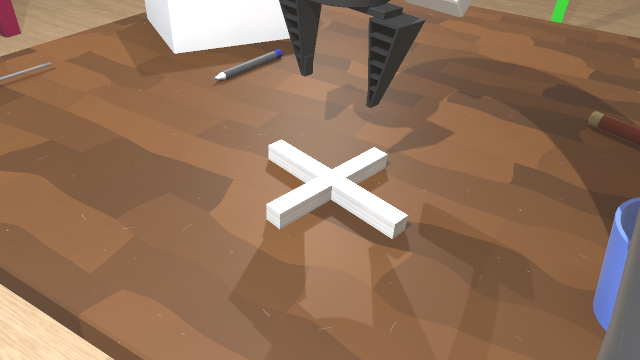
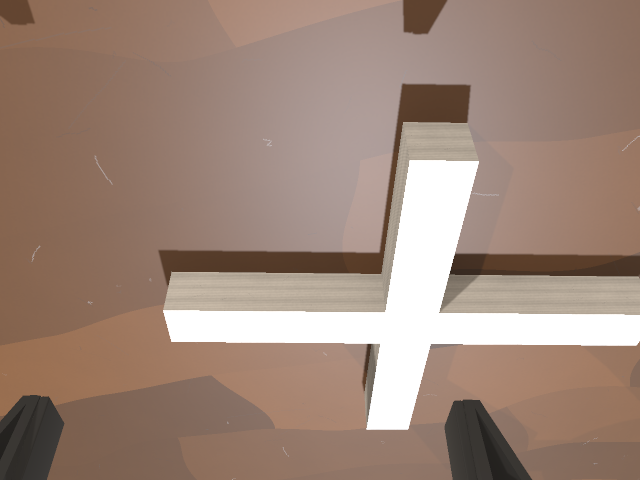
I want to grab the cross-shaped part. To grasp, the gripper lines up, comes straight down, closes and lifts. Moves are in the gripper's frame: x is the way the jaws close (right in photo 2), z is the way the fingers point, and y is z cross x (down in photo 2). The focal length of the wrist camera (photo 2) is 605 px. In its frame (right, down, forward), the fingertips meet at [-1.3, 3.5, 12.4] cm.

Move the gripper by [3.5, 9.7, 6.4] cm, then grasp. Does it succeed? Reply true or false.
true

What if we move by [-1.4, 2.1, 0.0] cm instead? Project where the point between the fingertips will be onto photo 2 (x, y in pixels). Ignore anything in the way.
[198, 456]

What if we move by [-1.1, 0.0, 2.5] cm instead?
[216, 311]
